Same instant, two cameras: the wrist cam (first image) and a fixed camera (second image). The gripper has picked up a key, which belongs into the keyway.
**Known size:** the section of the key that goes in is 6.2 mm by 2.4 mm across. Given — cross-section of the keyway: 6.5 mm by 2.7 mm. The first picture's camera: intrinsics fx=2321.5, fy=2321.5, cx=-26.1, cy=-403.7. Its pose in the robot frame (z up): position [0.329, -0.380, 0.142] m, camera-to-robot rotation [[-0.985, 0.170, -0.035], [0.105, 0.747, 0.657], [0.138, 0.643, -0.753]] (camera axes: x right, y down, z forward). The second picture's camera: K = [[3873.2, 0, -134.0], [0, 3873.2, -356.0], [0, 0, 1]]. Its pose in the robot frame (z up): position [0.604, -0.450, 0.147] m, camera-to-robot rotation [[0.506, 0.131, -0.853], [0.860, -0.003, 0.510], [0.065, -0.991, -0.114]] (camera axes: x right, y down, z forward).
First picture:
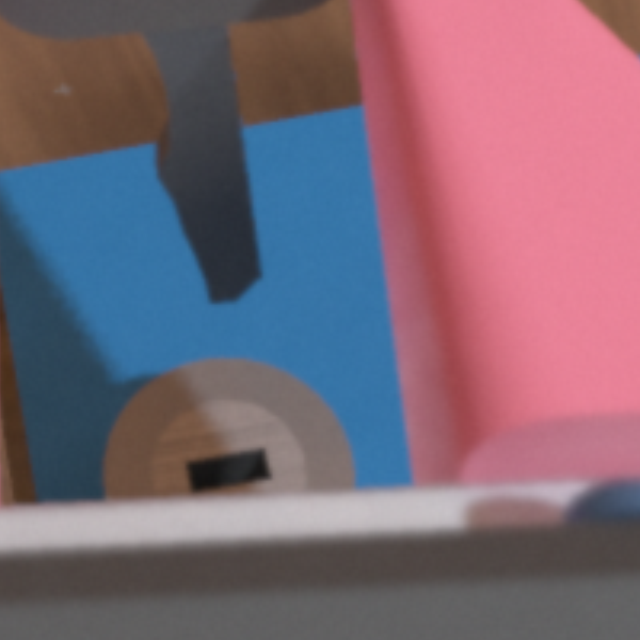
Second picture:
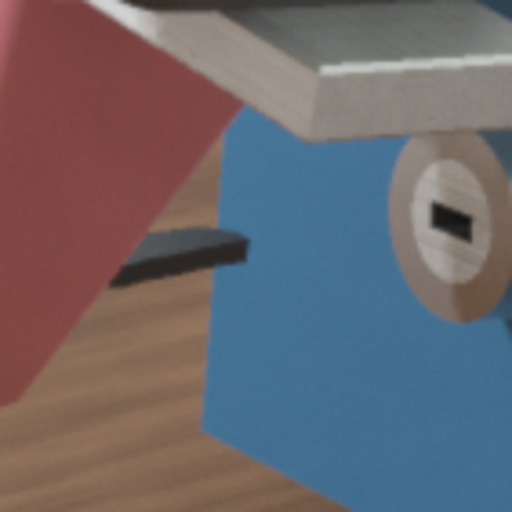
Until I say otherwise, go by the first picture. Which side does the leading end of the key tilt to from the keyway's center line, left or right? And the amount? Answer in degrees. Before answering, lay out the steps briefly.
Leading end at (221, 288)
30 mm back along its center line: (179, 36)
If it were straight, that would be at (205, 30)
The difference has a component of 25.5 px left
At about 15.64 px/mm, that's 25.5 / 15.64 = 1.6 mm
Its back end leans asin(1.6 / 30) = 3° that way, so its leading end points right
So: Right, 3°

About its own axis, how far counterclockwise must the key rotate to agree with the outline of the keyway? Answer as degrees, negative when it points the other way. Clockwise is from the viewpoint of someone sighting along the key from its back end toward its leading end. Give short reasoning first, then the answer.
Across its leading end, its midline runs from (208, 289) to (234, 287)
Matched to the keyway, that would run from (209, 291) to (234, 285)
So it's rolled about 8° clockwise
So: +8
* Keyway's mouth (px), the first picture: (228, 470)
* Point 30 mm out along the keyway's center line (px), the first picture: (214, 260)
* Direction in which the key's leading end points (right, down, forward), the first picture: [0.16, 0.73, 0.66]
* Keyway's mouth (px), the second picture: (451, 221)
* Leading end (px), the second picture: (242, 247)
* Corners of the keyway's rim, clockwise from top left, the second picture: (431, 199), (473, 216), (471, 243), (429, 226)
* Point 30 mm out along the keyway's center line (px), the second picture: (204, 246)
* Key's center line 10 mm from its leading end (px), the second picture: (159, 257)
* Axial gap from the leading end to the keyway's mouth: 25.2 mm
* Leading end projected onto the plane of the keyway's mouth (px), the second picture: (447, 226)
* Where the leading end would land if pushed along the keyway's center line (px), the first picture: (232, 462)
